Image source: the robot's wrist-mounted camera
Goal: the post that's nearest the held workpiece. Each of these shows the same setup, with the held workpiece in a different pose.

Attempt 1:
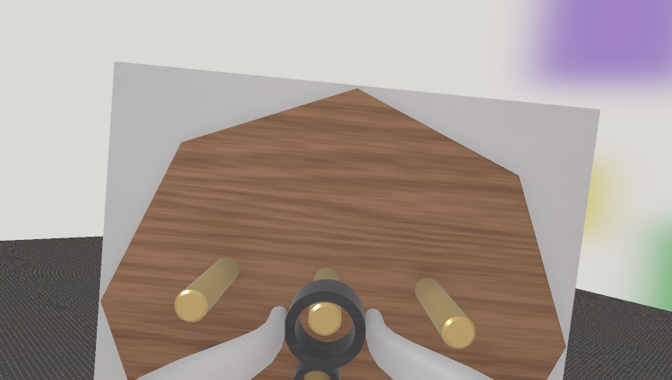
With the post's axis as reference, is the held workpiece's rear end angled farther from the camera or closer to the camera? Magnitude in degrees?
Farther, 3°
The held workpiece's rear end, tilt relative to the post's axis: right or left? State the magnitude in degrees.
Left, 2°
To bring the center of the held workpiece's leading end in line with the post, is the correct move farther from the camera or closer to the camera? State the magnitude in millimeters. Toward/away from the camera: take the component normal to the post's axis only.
Farther, 12.1 mm
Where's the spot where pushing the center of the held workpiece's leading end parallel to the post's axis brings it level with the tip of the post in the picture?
(327, 291)
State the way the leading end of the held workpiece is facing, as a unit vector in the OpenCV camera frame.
[0.05, -0.12, 0.99]
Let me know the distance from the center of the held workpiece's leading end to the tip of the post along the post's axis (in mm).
29.1 mm

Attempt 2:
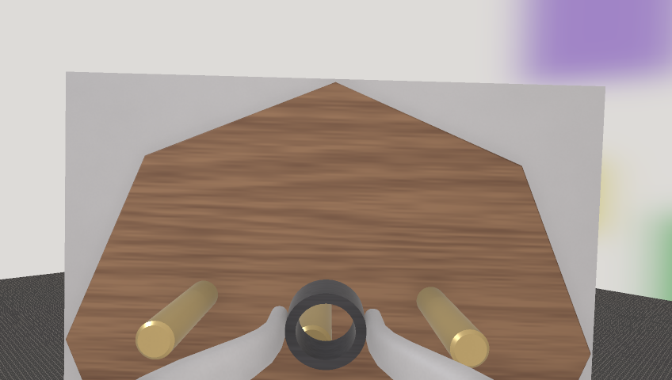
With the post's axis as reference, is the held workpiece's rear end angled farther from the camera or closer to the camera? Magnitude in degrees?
Farther, 7°
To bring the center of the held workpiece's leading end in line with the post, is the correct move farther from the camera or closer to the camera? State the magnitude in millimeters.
Farther, 11.9 mm
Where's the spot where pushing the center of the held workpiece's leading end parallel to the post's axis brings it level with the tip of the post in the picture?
(326, 313)
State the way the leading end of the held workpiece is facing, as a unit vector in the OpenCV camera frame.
[0.00, -0.16, 0.99]
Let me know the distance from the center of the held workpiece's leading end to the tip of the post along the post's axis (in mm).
2.1 mm

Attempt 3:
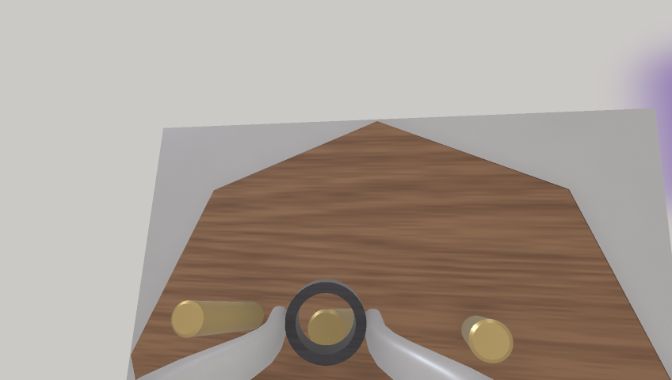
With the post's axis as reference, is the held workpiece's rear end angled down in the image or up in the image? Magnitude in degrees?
Down, 8°
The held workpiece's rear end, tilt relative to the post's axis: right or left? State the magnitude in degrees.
Right, 13°
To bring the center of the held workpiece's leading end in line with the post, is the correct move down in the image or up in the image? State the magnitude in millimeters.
Down, 4.3 mm
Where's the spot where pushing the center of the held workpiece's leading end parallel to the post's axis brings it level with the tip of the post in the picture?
(329, 316)
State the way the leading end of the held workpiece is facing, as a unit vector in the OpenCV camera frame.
[0.01, 0.11, 0.99]
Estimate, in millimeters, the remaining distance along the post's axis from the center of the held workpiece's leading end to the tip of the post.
Can't tell exactly from nearly end-on: roughly 0 to 17 mm. A look from the side would help.

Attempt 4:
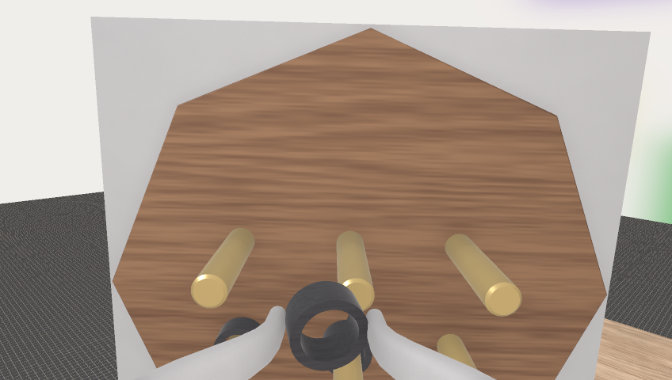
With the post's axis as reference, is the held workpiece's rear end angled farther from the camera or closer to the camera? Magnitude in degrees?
Farther, 7°
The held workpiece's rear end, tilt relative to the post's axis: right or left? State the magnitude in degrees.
Right, 13°
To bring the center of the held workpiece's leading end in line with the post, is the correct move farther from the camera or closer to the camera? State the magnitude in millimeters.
Farther, 0.6 mm
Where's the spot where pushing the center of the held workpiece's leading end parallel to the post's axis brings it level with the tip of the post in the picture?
(322, 296)
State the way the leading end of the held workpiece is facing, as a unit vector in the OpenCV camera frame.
[-0.22, -0.30, 0.93]
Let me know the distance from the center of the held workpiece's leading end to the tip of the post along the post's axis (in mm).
14.4 mm

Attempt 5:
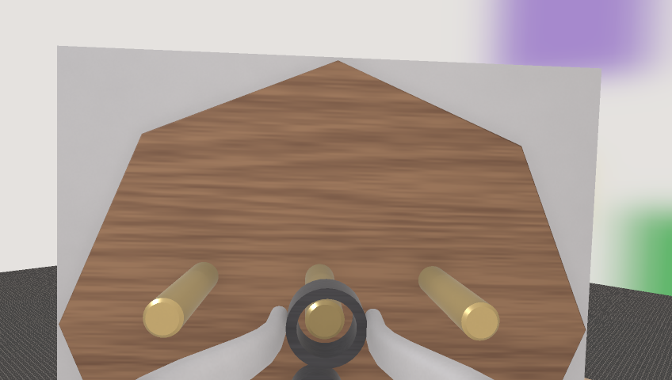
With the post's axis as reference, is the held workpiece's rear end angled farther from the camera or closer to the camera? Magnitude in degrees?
0°
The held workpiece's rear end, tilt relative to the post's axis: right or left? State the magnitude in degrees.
0°
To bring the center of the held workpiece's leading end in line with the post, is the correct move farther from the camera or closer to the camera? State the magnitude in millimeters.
Farther, 2.1 mm
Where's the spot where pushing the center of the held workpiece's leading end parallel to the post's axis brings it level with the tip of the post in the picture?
(325, 314)
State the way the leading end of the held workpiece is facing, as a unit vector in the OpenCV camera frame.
[-0.05, -0.05, 1.00]
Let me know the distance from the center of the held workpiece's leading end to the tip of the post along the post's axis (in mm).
0.9 mm

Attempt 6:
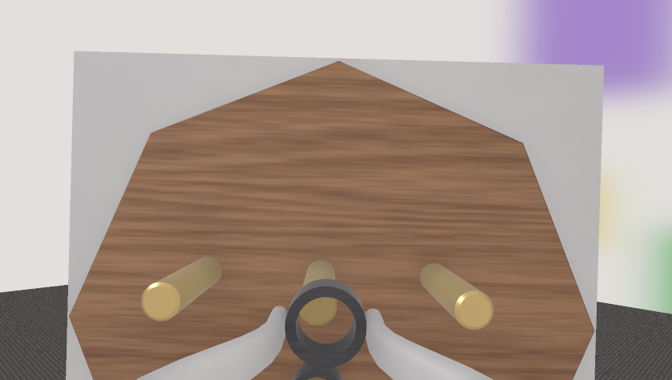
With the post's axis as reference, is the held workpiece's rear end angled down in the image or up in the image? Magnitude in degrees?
0°
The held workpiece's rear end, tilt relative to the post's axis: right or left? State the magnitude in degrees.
0°
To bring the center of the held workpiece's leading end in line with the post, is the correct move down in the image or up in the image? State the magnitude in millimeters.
Up, 2.5 mm
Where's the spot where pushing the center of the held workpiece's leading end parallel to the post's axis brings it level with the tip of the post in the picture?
(326, 313)
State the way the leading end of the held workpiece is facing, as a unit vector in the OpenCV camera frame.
[0.00, 0.00, 1.00]
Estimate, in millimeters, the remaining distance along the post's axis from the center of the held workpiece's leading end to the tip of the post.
Can't tell exactly from nearly end-on: roughly 0 to 14 mm. A look from the side would help.

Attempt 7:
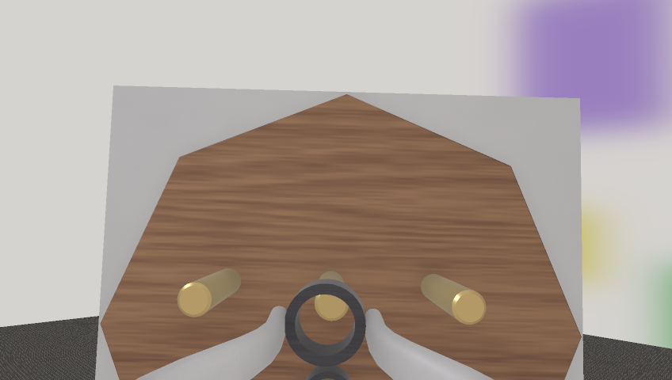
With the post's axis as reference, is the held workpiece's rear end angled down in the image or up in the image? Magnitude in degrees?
0°
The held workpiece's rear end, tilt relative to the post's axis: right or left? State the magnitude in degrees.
Left, 3°
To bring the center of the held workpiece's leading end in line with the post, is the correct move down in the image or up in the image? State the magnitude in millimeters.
0.0 mm
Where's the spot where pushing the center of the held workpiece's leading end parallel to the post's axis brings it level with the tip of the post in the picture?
(327, 303)
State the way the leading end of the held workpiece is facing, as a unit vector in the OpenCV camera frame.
[0.04, 0.06, 1.00]
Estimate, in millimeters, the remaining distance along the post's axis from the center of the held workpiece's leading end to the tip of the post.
Can't tell exactly from nearly end-on: roughly 19 to 39 mm. A look from the side would help.

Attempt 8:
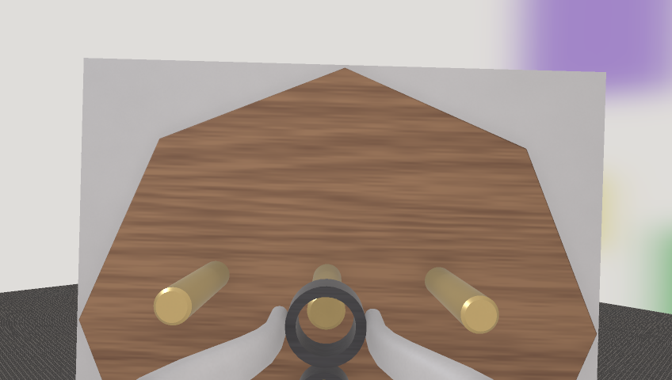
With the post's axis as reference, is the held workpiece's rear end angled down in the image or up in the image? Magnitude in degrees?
0°
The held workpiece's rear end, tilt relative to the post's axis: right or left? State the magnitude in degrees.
0°
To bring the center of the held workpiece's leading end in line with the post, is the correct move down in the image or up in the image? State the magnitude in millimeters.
0.0 mm
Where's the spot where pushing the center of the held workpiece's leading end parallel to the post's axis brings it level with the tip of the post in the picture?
(326, 311)
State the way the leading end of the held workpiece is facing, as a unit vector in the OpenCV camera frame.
[0.00, 0.00, 1.00]
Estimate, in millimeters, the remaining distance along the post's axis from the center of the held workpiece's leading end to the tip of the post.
Can't tell exactly from nearly end-on: roughly 0 to 18 mm. A look from the side would help.
